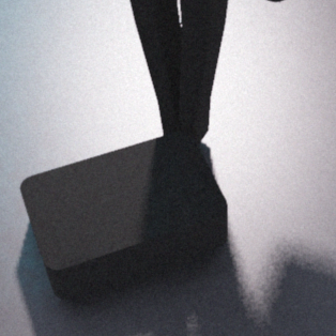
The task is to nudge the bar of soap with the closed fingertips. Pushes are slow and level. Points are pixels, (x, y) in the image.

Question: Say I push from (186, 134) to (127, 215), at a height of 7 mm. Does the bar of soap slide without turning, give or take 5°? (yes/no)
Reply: no
